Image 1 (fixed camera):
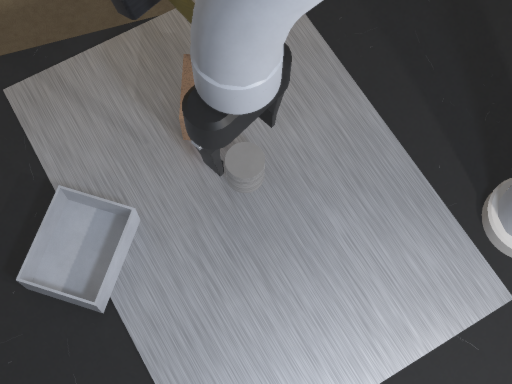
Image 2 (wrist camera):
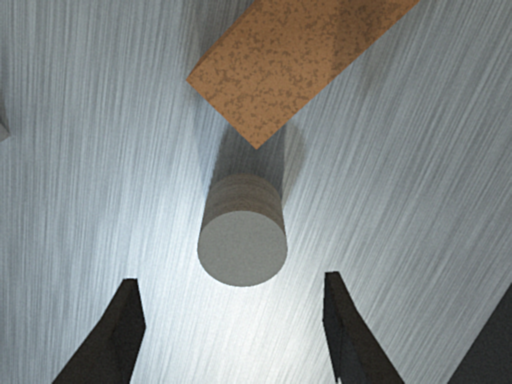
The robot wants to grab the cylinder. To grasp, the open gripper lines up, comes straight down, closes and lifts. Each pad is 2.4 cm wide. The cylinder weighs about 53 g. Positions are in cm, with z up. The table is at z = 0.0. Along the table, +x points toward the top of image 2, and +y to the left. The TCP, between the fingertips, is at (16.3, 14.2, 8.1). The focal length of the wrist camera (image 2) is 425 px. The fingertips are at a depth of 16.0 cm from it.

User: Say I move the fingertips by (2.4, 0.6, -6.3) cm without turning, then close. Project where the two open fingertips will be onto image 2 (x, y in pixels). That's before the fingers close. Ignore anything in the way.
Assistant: (153, 177) and (293, 172)

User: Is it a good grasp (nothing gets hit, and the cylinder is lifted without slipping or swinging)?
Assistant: No

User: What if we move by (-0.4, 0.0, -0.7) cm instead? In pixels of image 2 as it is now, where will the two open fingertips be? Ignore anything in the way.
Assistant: (147, 300) and (319, 294)

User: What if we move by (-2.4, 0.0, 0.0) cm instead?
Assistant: (149, 349) and (319, 344)
